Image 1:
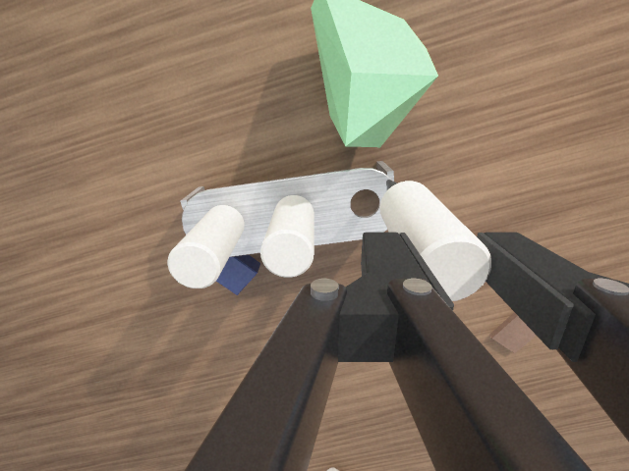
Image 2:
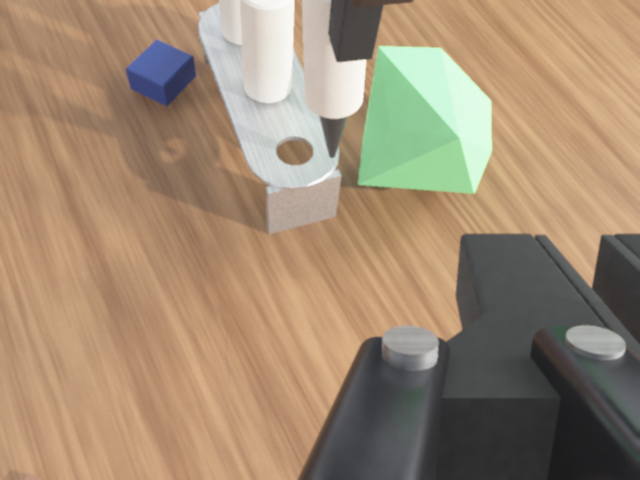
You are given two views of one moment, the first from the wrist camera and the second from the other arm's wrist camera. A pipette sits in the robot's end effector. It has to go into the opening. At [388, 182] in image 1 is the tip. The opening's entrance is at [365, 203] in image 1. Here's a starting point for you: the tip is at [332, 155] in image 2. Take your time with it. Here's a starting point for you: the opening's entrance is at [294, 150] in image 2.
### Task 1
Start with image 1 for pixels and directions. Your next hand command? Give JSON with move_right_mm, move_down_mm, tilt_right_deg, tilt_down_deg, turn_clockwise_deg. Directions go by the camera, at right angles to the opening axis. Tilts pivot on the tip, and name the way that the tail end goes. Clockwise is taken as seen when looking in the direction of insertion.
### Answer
{"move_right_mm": -8.8, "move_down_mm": 11.6, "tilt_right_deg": 0, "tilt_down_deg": -3, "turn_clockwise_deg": 0}
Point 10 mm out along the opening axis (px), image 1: [368, 210]
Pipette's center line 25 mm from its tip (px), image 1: [402, 201]
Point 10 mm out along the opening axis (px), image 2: [295, 132]
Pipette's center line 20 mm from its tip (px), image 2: [333, 117]
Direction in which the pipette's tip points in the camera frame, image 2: [0.00, 0.52, 0.85]
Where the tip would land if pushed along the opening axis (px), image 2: [330, 165]
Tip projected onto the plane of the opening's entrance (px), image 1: [386, 179]
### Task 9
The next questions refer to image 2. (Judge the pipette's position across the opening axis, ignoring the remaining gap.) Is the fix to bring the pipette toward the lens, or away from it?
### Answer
Away from the lens, 5.6 mm.
